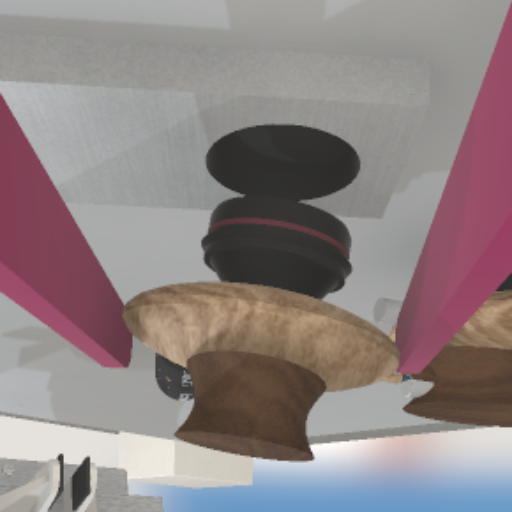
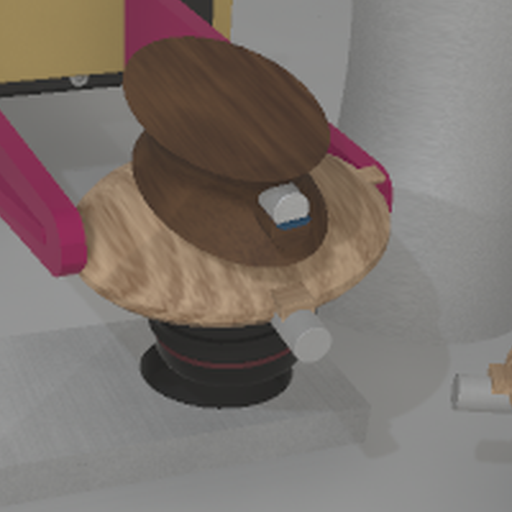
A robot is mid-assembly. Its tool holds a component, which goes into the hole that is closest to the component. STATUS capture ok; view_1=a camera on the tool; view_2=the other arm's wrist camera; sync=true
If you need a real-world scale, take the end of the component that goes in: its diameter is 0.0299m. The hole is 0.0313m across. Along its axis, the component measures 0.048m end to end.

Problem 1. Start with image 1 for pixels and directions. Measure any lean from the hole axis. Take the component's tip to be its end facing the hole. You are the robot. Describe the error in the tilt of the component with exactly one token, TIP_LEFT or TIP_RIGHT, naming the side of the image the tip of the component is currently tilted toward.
TIP_RIGHT

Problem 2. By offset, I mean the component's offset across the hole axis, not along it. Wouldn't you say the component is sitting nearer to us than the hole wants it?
No

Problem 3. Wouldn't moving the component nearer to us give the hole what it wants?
Yes

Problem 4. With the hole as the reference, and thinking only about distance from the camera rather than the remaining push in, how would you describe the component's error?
Further from the camera than the target

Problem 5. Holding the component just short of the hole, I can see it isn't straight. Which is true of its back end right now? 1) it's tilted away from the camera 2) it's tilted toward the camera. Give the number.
1

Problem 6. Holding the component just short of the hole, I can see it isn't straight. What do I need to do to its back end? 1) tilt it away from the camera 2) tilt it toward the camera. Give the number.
2
